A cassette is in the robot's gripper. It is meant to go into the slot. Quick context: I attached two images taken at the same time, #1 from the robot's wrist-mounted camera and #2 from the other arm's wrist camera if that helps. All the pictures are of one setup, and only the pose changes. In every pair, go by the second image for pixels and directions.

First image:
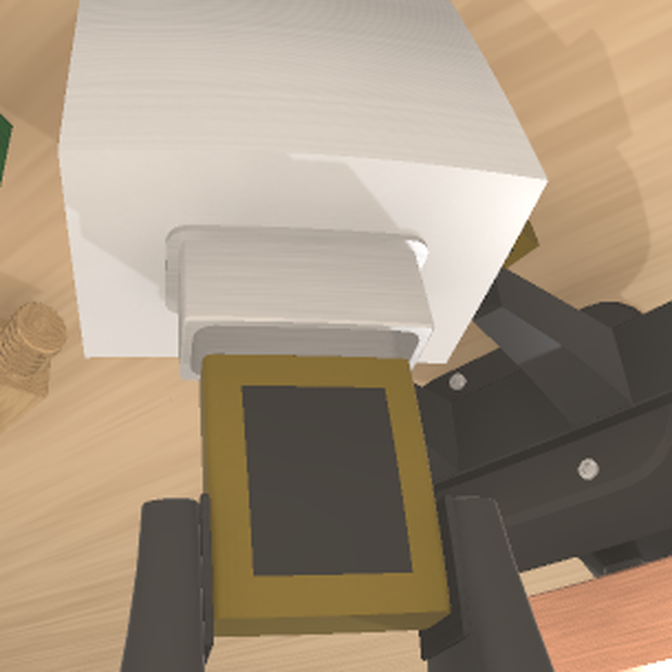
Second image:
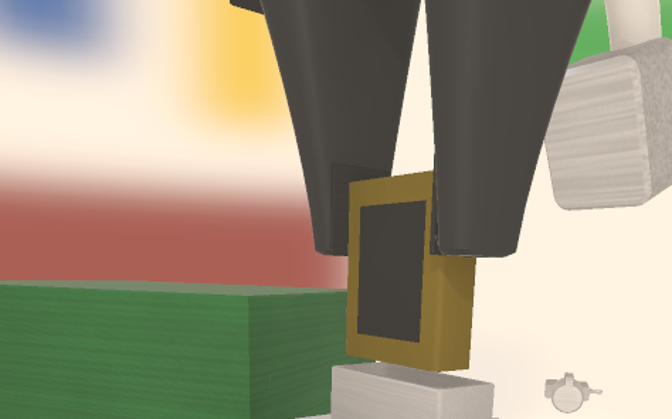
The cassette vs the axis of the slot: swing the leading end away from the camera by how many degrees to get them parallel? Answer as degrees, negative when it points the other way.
0

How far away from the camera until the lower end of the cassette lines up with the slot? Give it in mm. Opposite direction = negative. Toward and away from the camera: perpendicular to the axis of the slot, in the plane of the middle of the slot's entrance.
0.6

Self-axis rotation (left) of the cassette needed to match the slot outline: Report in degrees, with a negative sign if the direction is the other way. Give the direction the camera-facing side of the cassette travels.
0

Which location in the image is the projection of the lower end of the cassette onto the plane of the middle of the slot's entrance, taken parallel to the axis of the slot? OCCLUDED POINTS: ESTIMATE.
(403, 374)

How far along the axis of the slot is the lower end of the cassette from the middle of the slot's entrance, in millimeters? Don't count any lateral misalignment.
2.8 mm

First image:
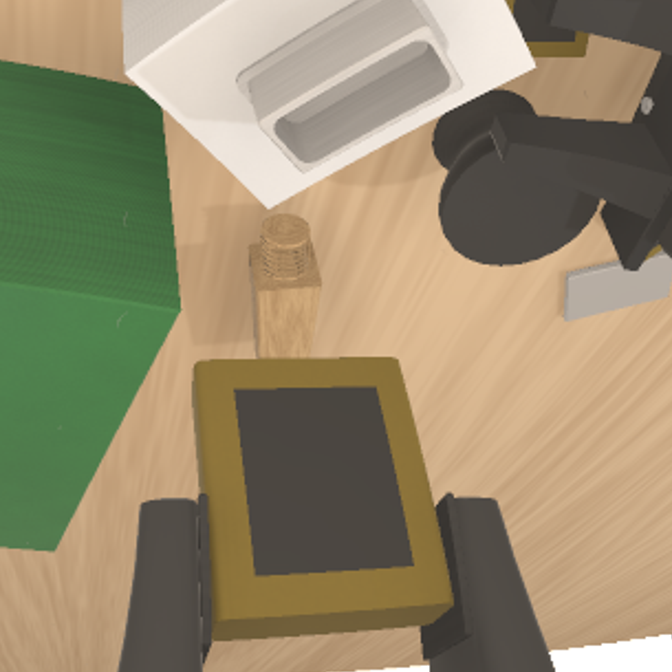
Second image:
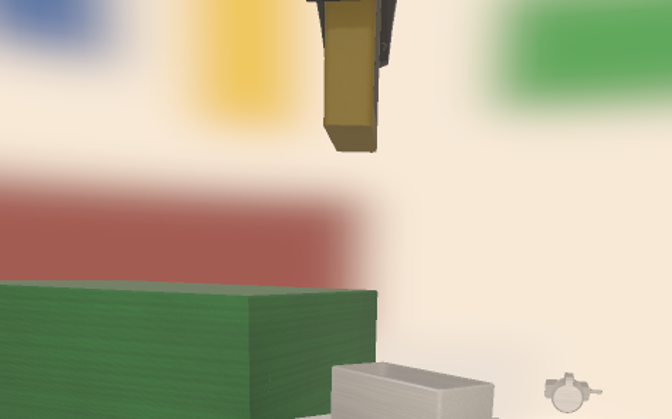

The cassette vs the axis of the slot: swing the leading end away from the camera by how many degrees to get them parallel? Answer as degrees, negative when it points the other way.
0

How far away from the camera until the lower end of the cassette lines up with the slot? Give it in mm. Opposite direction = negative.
-18.9

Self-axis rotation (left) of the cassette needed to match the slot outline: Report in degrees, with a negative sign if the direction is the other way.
-41

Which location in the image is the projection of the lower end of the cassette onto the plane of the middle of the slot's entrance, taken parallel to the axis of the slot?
(347, 360)

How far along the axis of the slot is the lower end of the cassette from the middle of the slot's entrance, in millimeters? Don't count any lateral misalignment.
49.2 mm

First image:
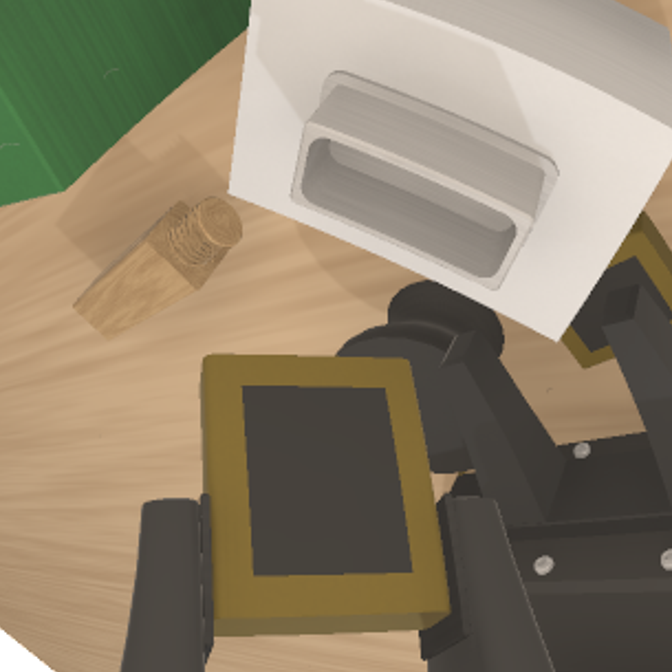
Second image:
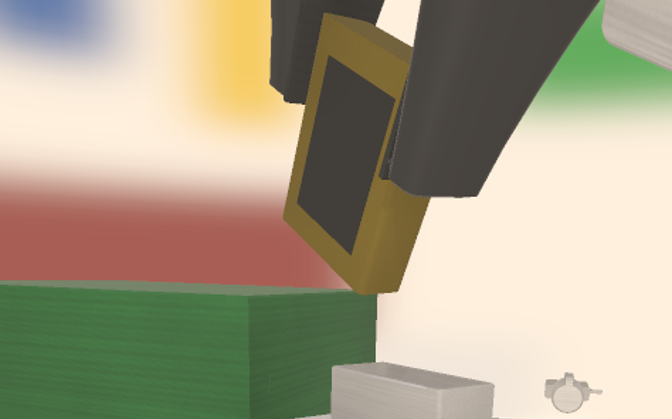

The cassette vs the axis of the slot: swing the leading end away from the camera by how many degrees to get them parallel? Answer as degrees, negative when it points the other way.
-26

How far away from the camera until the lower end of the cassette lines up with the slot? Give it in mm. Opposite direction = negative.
7.4

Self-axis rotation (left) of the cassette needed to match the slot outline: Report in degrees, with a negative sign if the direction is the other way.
0

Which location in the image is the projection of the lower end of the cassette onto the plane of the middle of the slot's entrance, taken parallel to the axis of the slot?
(336, 377)

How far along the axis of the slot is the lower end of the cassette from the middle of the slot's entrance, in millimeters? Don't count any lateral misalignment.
24.2 mm

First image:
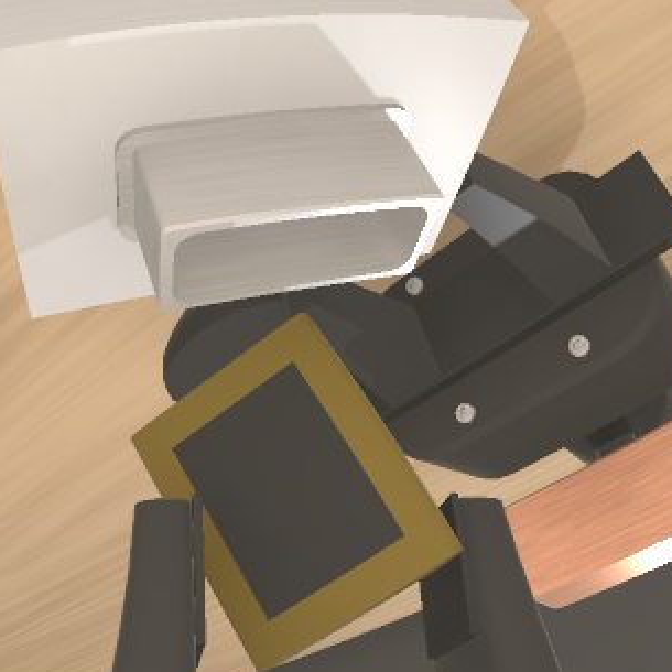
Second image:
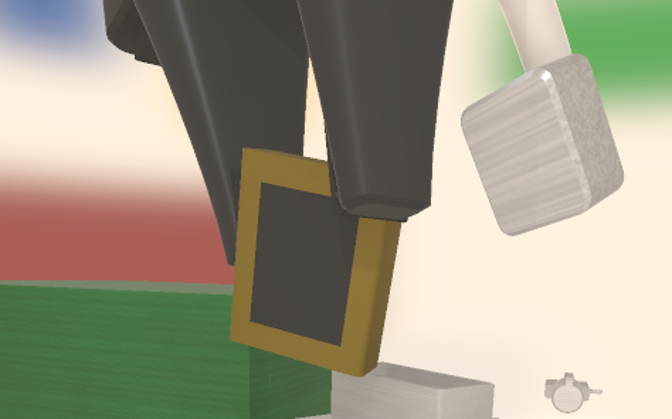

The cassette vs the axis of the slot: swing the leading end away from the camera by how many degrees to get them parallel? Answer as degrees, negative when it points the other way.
-12

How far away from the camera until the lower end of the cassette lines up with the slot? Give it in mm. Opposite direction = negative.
4.9

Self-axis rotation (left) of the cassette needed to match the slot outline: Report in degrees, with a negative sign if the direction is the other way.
31

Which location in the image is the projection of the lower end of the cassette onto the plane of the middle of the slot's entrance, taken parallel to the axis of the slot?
(302, 374)

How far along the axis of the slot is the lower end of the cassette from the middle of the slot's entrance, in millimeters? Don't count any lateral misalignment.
4.6 mm

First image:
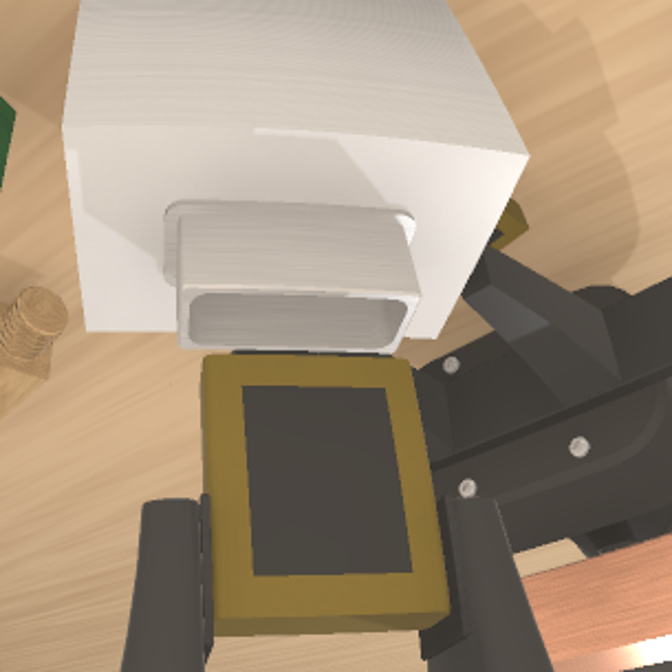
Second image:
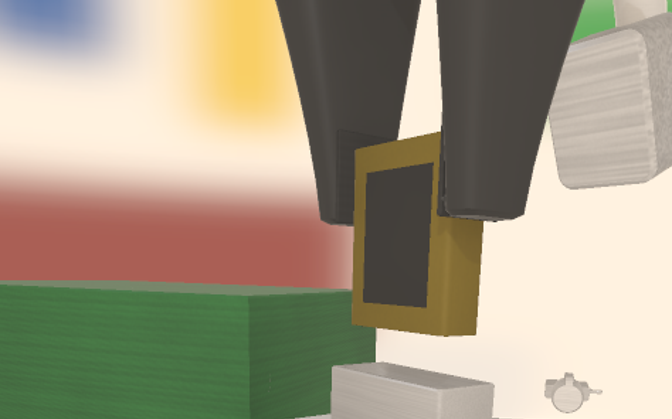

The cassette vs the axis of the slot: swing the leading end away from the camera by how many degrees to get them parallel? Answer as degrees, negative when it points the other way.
0

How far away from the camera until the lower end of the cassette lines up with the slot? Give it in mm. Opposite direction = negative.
0.0

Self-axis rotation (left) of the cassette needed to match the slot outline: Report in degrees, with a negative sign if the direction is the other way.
0

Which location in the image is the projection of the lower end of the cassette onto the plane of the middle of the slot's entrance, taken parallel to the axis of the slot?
(408, 374)

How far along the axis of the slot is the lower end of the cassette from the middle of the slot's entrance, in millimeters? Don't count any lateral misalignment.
9.4 mm
